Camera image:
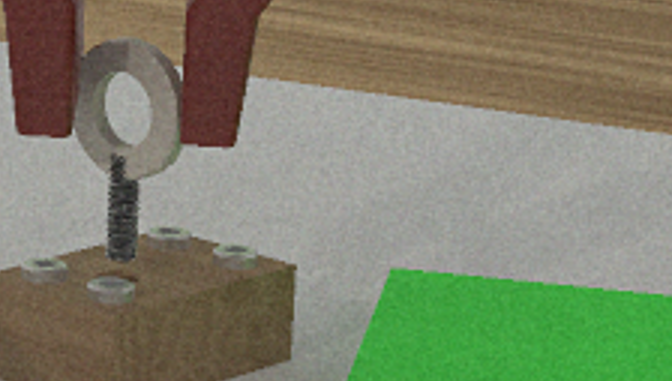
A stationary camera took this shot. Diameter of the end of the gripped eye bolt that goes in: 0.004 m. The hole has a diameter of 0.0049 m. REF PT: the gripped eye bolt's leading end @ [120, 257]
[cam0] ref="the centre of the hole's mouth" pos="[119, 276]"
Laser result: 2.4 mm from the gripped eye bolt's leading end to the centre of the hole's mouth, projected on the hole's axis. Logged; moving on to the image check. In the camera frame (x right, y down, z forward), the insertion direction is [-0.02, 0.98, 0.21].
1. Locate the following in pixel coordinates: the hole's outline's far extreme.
[120, 271]
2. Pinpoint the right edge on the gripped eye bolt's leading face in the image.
[137, 258]
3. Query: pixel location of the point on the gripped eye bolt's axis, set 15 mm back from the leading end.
[126, 139]
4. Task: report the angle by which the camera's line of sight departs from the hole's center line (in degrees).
74
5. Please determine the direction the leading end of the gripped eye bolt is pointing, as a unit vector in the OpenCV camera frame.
[-0.02, 0.98, 0.21]
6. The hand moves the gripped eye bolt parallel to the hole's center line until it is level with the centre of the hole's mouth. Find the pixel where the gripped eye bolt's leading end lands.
[119, 276]
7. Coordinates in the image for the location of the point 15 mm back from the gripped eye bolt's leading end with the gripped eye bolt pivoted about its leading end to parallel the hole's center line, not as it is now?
[126, 139]
